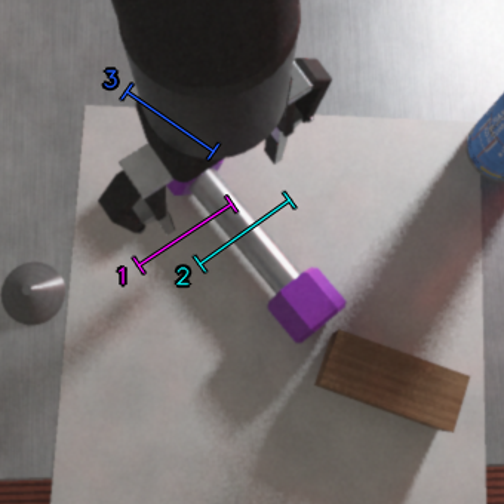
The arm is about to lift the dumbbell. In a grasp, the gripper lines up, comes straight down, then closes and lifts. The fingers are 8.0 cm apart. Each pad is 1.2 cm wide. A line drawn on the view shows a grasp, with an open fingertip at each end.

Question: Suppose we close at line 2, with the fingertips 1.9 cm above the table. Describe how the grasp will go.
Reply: It's held firmly, and lifts cleanly.
